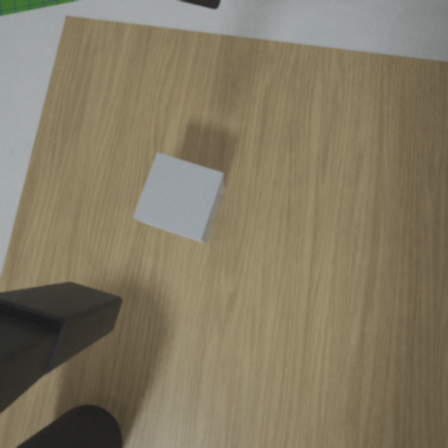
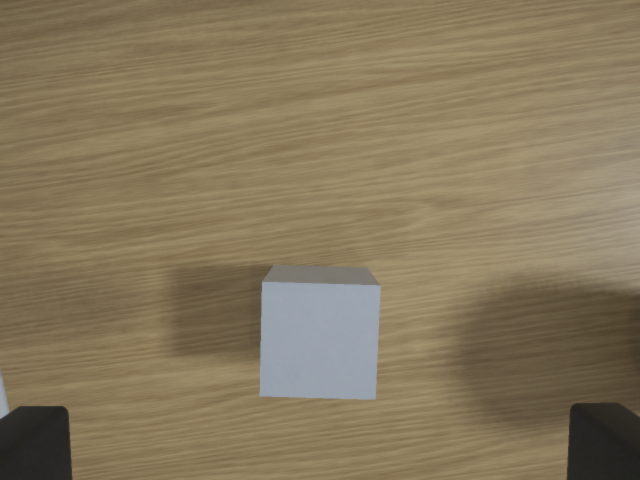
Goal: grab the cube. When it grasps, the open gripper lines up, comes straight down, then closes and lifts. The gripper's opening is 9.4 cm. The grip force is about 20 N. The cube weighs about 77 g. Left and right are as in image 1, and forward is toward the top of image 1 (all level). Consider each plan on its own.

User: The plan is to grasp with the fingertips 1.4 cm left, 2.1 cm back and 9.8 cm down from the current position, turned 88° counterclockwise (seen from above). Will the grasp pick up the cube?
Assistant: Yes

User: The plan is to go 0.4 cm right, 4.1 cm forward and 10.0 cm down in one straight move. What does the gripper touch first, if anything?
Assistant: The cube

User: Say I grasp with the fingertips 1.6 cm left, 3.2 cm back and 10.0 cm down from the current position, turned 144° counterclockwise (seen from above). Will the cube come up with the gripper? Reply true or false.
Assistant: false

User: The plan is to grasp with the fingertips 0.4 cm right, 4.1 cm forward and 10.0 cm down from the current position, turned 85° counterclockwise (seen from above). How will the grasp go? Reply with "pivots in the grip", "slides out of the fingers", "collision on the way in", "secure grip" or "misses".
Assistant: misses

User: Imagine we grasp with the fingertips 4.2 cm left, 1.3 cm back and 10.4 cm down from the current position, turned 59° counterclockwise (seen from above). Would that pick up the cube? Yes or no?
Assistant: No

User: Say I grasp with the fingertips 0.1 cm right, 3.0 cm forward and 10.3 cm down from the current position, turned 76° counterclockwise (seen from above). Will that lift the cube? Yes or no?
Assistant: No

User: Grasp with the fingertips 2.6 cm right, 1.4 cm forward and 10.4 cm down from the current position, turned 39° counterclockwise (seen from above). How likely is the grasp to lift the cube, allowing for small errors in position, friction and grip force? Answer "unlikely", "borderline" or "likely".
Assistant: unlikely

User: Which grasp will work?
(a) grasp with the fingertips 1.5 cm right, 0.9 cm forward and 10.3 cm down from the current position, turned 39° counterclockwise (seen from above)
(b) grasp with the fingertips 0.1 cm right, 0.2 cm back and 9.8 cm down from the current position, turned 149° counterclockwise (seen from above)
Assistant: (b)

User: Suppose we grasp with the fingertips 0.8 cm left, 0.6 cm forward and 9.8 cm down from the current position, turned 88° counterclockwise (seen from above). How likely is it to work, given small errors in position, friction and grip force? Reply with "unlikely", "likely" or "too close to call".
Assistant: likely

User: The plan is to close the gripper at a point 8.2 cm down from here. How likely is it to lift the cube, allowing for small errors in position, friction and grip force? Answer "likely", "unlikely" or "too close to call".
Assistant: too close to call
